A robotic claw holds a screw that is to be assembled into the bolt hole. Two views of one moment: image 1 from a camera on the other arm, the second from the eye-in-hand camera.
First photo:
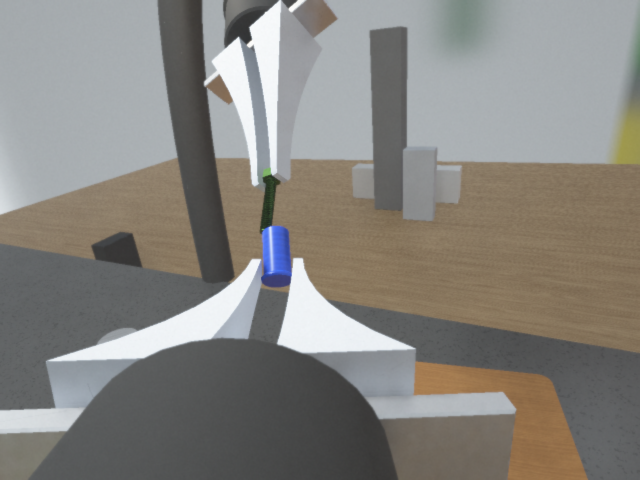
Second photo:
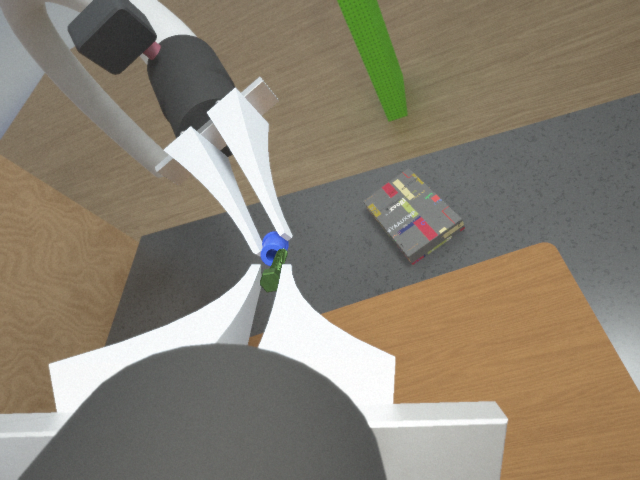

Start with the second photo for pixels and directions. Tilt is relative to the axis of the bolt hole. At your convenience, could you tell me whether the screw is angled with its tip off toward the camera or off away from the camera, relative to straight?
Toward

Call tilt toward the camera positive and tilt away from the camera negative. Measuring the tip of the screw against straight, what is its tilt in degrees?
+6°
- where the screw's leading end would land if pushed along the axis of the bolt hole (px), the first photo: (265, 235)
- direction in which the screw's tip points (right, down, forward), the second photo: [0.05, -0.31, 0.95]
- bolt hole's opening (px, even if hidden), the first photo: (275, 232)

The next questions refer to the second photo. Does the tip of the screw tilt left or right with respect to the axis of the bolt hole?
right
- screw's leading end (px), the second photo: (282, 253)
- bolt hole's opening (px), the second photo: (272, 255)
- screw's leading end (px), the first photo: (265, 232)
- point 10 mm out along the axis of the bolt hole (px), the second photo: (271, 260)
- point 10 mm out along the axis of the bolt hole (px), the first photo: (274, 215)
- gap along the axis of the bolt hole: 1.6 mm

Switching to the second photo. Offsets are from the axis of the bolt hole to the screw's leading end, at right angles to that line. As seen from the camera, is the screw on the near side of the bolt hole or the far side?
near

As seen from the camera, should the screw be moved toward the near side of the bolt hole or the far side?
far
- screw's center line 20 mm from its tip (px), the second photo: (276, 267)
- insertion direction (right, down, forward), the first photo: [0.10, 0.87, -0.49]
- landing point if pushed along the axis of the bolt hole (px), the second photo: (282, 252)

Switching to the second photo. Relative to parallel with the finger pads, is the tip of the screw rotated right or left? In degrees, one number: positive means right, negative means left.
5
